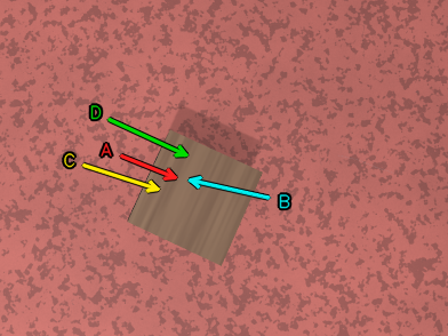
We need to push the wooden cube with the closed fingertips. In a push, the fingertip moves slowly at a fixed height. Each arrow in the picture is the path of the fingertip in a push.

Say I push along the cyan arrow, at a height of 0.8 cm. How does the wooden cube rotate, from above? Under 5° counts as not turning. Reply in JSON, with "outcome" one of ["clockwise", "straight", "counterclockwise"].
{"outcome": "counterclockwise"}
